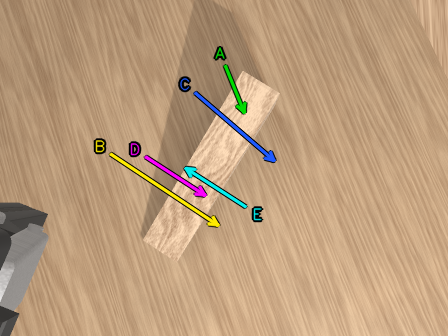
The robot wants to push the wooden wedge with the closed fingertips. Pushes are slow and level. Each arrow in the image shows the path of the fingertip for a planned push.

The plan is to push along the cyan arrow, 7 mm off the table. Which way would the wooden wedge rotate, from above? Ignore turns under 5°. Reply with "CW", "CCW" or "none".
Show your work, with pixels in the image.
The push goes from (245, 206) to (186, 168).
In the image, it goes mostly left.
The center of mass is at (224, 147).
The push's line passes below the center of mass.
Pushing left, below the center of mass, turns it clockwise.
Answer: CW
